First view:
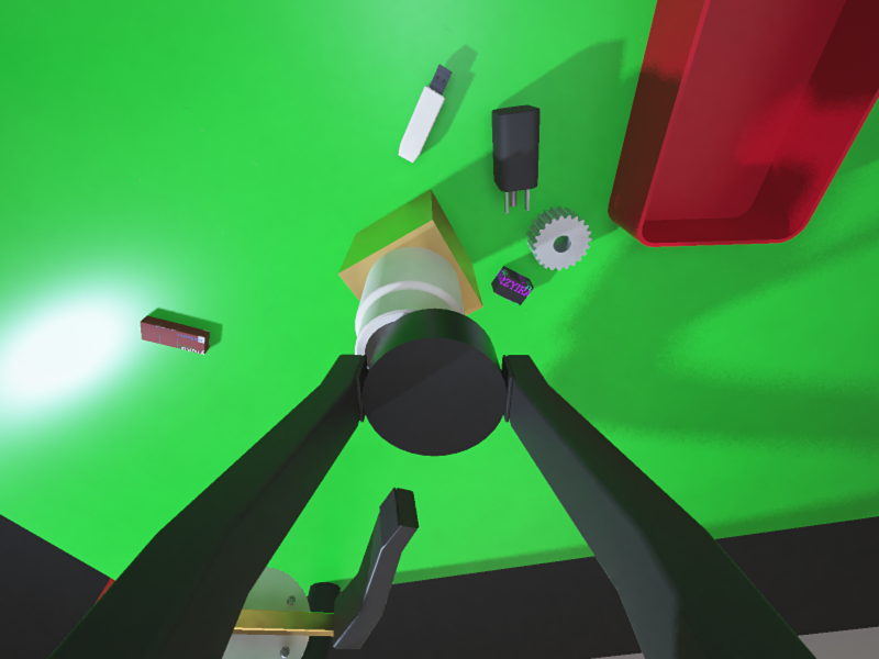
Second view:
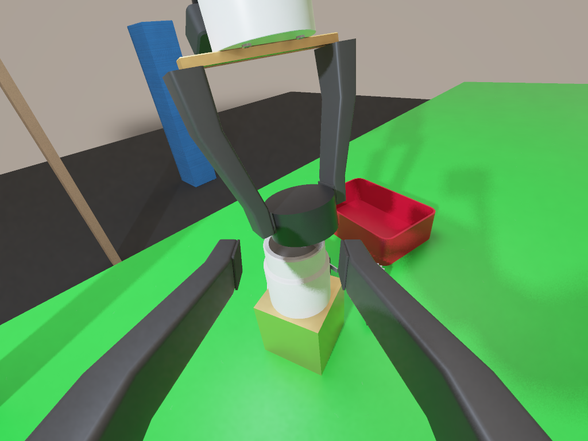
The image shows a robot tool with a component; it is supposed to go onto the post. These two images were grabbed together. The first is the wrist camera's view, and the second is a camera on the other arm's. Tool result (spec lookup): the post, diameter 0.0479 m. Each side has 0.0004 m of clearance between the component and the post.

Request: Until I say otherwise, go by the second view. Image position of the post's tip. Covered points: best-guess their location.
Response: x=293, y=240
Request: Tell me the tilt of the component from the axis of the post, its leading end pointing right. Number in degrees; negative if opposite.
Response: 5
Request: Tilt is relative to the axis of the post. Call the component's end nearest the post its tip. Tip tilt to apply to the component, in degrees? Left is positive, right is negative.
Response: +5°
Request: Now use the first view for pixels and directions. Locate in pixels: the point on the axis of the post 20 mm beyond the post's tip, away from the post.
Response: x=407, y=388
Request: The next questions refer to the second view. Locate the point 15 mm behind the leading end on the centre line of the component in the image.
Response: x=301, y=211
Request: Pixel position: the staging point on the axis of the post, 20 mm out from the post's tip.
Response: x=291, y=218
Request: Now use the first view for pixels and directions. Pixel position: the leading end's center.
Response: x=434, y=364
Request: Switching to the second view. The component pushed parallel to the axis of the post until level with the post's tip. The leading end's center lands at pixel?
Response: x=305, y=234
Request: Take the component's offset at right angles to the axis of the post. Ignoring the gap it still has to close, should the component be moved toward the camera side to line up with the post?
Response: Yes
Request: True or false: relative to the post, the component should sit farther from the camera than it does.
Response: False
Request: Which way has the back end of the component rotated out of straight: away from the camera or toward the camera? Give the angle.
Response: Away from the camera, 7°
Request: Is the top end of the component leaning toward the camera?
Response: No
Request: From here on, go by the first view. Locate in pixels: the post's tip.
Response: x=409, y=356
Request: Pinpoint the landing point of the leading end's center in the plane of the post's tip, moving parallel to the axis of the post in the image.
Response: x=434, y=356
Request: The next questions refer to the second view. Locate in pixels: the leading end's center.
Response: x=304, y=228
